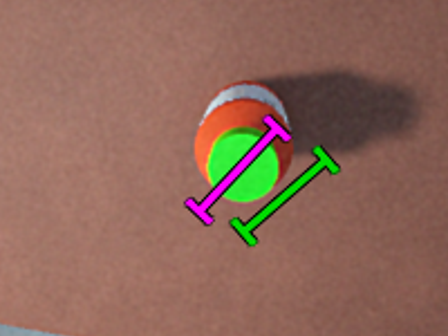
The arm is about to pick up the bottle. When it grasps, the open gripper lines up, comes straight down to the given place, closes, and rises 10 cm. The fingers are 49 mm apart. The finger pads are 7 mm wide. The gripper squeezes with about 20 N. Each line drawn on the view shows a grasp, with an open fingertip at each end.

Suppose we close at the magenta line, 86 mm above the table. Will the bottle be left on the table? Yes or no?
No
